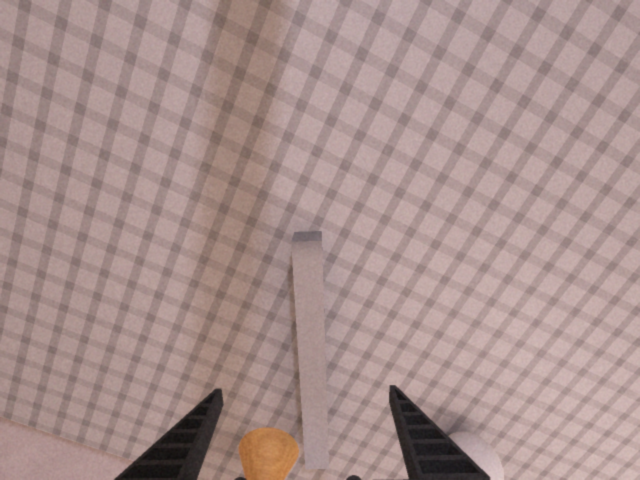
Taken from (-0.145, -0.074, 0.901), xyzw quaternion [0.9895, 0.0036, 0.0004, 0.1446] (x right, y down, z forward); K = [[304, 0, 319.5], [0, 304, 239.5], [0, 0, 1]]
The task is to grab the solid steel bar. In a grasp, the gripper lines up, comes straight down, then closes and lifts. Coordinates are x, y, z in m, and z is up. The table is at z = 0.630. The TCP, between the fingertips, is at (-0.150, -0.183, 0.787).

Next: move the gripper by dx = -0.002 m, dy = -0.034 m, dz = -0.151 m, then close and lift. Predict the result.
It swings in the fingers, since they grip too far from its center of mass.
